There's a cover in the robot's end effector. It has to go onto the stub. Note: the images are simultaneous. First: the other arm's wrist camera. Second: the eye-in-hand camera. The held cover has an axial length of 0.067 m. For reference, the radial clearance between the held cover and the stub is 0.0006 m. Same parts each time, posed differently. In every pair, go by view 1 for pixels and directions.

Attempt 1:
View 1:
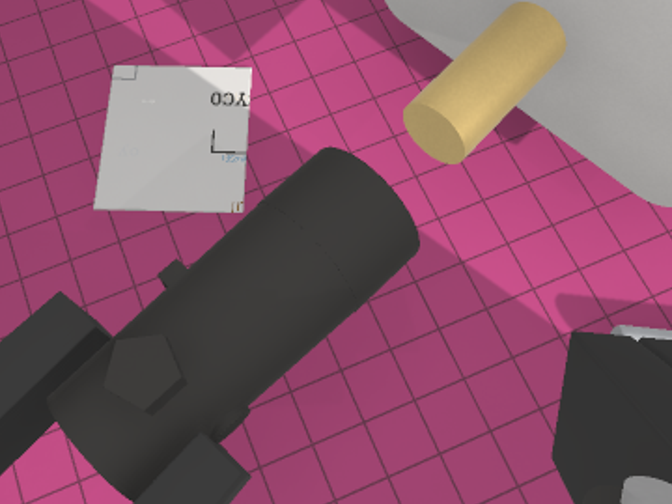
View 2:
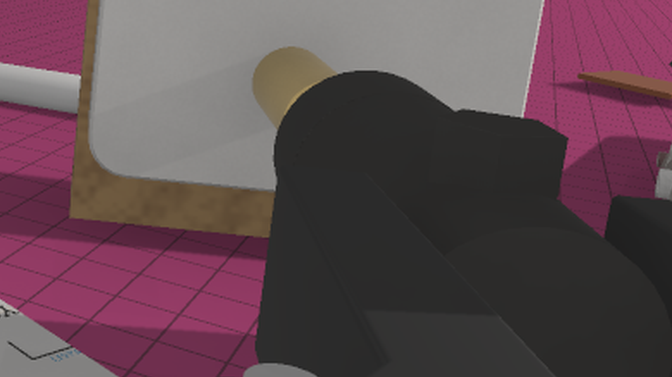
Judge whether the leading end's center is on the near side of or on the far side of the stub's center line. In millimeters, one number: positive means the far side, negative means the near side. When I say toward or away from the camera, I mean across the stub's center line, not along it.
-0.5
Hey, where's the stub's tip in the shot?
(433, 134)
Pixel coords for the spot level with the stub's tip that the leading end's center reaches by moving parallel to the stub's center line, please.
(435, 134)
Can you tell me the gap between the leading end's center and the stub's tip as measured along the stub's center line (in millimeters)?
20.6

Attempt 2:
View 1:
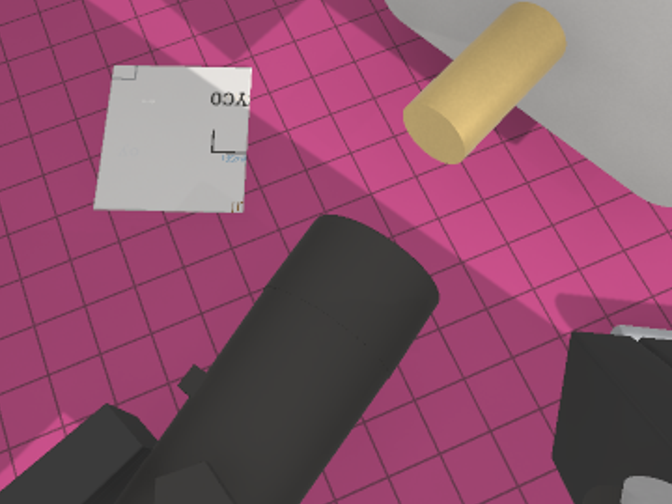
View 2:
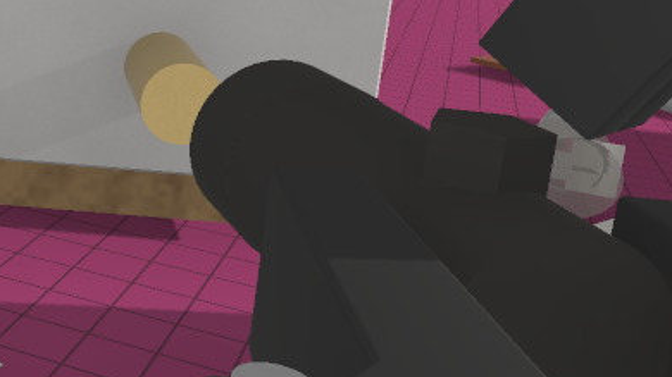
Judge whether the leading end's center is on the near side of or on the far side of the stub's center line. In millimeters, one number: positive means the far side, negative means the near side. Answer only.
-3.4
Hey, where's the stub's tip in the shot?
(433, 134)
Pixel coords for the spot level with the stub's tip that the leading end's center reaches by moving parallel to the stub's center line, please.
(473, 159)
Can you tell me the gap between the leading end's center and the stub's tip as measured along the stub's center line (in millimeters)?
28.9
